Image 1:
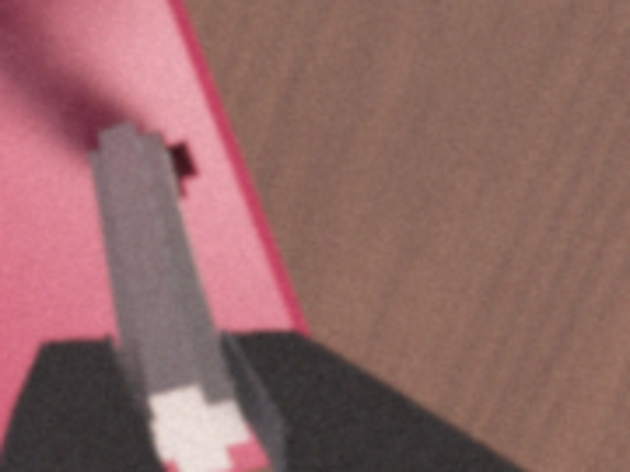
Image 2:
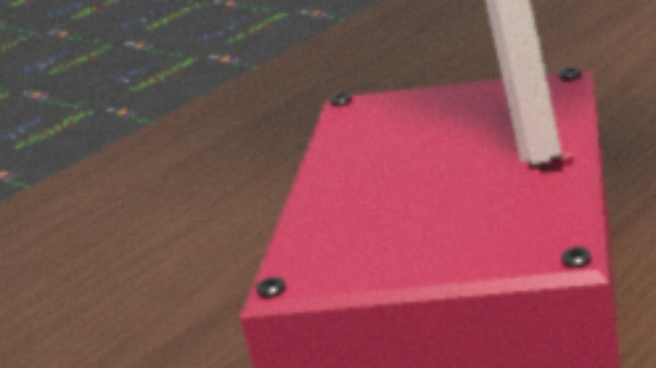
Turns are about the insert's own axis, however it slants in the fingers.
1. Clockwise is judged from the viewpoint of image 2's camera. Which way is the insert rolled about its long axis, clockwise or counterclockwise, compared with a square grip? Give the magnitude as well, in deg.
Counterclockwise, 21°
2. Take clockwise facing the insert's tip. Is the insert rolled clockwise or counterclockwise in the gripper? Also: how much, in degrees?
Clockwise, 21°
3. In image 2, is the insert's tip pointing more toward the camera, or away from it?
Away
